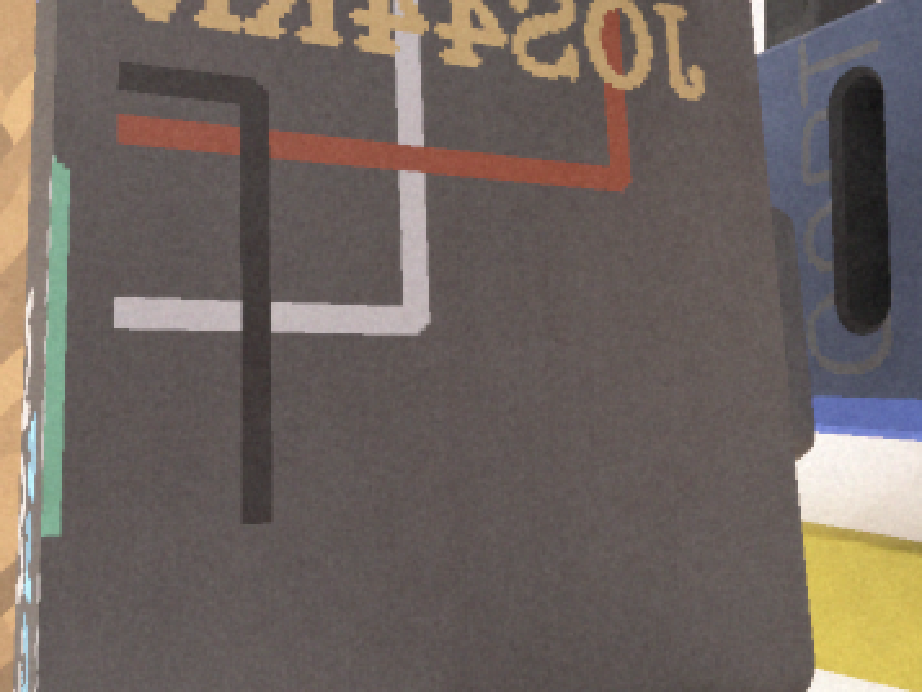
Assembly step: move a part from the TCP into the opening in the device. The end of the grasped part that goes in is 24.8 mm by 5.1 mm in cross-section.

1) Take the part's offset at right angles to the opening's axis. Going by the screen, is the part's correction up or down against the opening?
The correction is up on the screen.

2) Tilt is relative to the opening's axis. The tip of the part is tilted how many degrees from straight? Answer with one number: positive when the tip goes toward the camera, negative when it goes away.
-2°

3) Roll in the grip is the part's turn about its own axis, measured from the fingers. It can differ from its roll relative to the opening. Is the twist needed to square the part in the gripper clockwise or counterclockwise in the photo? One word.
clockwise

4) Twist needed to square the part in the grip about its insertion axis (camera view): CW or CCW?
CW

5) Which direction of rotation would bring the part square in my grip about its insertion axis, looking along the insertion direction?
Clockwise

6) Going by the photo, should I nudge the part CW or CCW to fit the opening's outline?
Nudge it 6° CW.

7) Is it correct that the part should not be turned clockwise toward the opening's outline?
No

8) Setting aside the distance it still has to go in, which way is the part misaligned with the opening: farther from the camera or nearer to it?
Nearer
